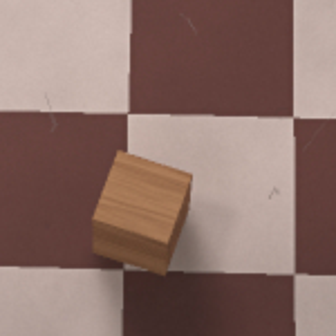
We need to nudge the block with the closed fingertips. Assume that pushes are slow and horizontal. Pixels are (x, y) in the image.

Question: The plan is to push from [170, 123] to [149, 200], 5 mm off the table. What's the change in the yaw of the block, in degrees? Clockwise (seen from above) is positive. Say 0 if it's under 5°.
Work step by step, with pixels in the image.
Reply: In the image, it goes mostly down.
The center of mass is at [142, 214]. Projected to the push's height, it's at [141, 224].
The push's line passes through the center of mass.
Pushing down, through the center of mass, slides it with almost no turn.
Answer: 0
